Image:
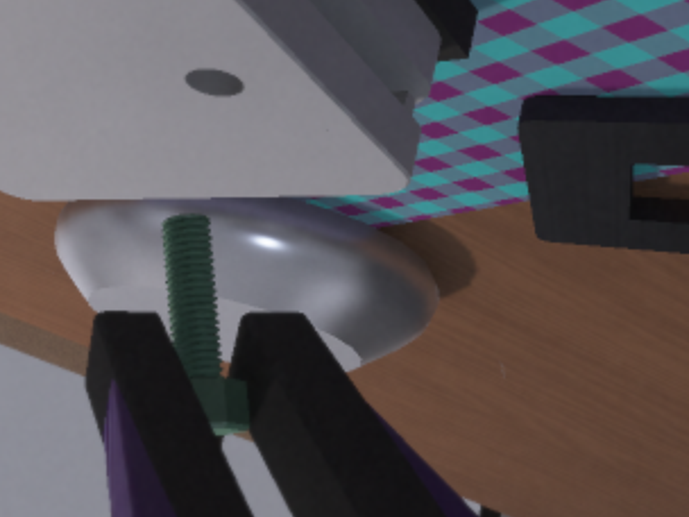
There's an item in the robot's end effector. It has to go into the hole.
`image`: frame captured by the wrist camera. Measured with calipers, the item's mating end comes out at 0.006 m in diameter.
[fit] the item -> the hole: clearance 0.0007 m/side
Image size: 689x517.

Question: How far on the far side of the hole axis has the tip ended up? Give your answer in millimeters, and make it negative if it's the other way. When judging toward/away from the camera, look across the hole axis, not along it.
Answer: -1.0
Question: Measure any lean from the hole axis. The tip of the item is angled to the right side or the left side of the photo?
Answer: It is angled to the left side.
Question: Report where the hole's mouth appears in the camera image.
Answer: (214, 82)
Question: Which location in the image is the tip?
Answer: (185, 220)
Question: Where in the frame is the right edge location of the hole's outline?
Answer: (243, 88)
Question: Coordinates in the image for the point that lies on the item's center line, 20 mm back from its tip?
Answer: (198, 379)
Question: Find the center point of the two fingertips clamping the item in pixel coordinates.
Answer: (192, 350)
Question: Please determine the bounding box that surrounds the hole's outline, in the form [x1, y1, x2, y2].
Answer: [185, 68, 244, 96]
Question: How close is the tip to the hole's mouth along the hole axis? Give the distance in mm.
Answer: 19.5 mm
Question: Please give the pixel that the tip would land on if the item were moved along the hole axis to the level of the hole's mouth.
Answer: (222, 80)
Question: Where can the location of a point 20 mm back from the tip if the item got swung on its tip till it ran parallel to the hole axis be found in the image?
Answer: (145, 373)
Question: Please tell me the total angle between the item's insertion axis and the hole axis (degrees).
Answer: 18 degrees
